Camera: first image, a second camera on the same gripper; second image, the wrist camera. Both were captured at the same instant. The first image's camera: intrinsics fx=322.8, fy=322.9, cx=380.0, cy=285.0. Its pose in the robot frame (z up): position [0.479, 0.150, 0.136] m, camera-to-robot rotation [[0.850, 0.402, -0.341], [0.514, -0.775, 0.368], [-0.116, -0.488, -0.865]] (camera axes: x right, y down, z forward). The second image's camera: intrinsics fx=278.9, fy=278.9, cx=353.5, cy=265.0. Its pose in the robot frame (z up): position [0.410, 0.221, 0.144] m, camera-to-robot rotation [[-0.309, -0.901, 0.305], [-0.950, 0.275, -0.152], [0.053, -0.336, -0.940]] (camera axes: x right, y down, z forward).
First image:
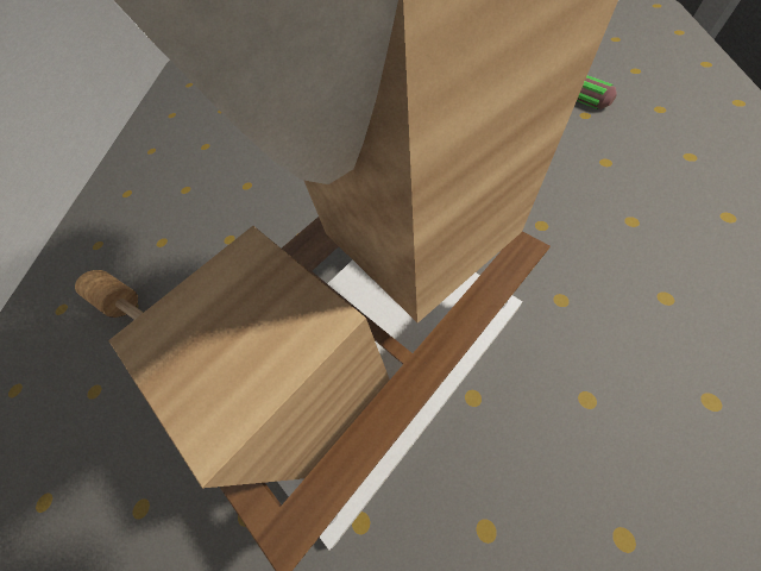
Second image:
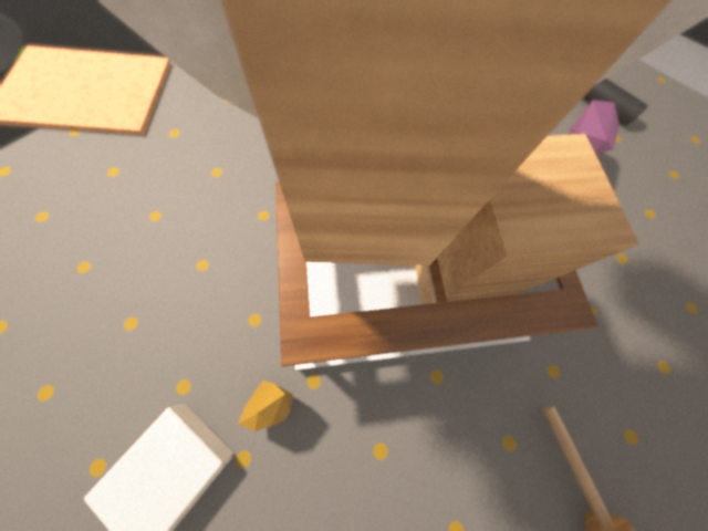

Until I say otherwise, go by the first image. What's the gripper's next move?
Turn the gripped block 7° counterclockwise, as seen from its rear end. Shift the gripped block 5 mm left and 4 mm farther from the camera. Then push it straight in.
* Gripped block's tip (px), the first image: [419, 233]
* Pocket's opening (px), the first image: [403, 259]
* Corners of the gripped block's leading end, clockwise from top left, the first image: [326, 234], [421, 166], [521, 232], [417, 323]
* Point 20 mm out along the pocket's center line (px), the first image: [399, 218]
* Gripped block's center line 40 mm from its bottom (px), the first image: [417, 81]
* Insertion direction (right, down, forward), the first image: [0.12, 0.49, 0.87]
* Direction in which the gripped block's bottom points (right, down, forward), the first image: [0.12, 0.49, 0.87]
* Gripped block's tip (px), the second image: [367, 209]
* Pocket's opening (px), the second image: [366, 250]
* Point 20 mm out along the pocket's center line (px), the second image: [372, 224]
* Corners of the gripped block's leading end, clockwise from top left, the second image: [312, 160], [420, 164], [429, 265], [305, 262]
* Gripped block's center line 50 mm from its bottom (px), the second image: [399, 38]
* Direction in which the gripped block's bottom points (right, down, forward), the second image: [-0.05, 0.34, 0.94]
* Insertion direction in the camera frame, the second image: [-0.05, 0.34, 0.94]
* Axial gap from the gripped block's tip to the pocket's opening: 18 mm
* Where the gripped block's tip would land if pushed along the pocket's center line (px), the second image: [362, 234]
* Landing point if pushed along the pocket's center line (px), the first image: [420, 268]
